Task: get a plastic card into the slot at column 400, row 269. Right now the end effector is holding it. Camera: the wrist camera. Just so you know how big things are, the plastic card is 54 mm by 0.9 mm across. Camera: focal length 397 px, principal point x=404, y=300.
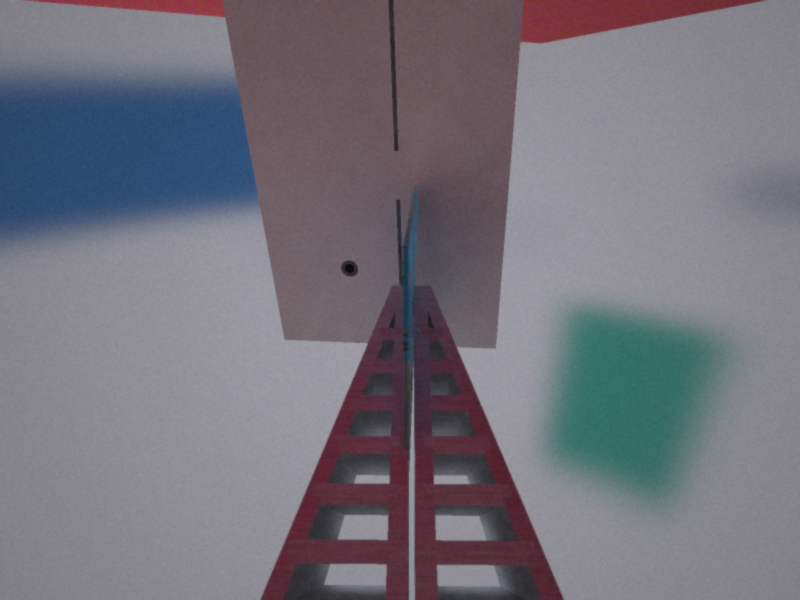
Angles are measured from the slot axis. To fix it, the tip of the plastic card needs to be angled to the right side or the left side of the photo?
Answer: It needs to be angled to the right side.
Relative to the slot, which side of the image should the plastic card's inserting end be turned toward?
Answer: Right
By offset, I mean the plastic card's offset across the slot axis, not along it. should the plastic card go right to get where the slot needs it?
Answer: no
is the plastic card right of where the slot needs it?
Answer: yes
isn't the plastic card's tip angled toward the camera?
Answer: no
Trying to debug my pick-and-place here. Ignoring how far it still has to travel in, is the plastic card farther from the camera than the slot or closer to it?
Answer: Closer
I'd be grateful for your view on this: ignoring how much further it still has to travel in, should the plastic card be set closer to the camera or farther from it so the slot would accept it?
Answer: farther
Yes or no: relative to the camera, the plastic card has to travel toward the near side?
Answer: No
